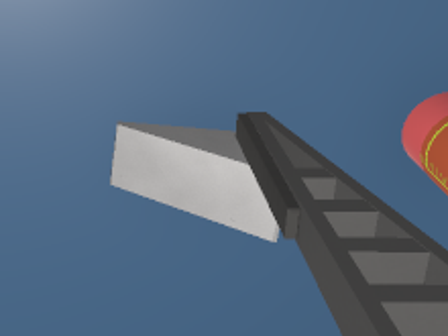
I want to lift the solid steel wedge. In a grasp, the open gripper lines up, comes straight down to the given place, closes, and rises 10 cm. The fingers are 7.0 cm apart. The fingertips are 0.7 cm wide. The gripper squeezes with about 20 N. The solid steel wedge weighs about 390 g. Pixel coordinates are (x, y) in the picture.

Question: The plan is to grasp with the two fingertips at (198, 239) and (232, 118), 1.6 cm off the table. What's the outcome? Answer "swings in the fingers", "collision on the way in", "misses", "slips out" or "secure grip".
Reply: secure grip
